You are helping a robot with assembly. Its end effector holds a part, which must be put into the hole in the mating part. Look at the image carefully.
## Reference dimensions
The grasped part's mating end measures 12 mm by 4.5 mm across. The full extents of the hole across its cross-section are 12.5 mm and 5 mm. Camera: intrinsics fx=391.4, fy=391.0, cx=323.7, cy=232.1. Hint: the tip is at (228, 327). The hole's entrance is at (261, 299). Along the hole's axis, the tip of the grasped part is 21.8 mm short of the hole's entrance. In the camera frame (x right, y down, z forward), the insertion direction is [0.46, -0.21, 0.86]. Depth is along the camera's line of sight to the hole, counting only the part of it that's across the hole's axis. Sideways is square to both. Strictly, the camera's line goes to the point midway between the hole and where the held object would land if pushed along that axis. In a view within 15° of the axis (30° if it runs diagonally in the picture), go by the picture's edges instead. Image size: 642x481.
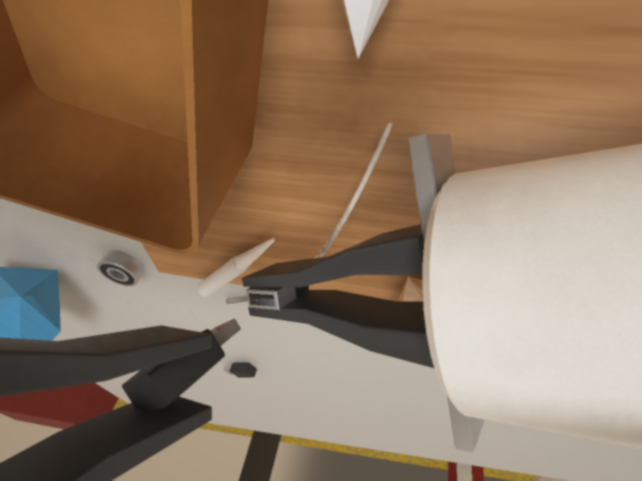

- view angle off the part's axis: 53°
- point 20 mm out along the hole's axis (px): (227, 320)
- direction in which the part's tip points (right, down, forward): [0.46, -0.32, 0.83]
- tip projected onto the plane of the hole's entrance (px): (265, 304)

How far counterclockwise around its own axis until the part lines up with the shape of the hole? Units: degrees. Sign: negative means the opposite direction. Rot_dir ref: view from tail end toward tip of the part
-24

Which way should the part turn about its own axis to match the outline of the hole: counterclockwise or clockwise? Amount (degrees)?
clockwise, 24°

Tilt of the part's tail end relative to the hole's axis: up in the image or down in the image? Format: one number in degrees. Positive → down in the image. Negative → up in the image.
6

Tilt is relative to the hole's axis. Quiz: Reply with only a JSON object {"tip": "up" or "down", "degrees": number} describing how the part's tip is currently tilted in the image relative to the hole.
{"tip": "up", "degrees": 6}

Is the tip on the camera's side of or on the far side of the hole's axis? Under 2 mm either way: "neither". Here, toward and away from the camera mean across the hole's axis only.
neither

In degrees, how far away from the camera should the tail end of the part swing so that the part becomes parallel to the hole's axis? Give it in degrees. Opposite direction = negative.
-4

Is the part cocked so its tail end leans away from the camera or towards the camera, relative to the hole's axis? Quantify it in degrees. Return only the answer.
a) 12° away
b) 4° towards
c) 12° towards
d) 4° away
d

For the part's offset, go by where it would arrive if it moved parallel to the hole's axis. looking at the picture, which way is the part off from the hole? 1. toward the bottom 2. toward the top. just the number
1

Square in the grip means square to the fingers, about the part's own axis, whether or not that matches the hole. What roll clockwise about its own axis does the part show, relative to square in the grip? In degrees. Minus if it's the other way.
-24

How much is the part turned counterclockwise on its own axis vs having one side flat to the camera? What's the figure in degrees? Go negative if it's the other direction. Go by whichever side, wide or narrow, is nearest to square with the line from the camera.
-9
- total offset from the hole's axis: 2.4 mm
